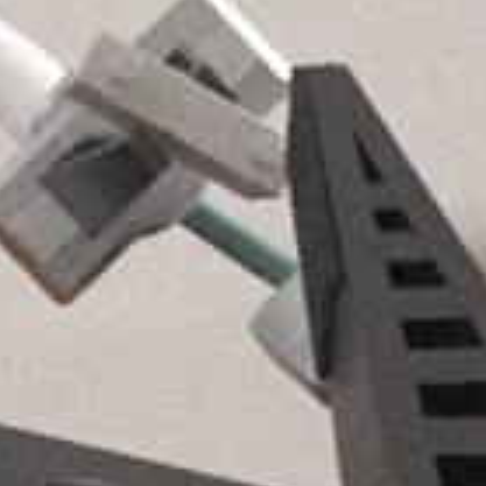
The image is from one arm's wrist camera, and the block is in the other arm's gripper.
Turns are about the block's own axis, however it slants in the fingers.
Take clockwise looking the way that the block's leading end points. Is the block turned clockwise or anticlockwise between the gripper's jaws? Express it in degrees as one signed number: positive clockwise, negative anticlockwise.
17
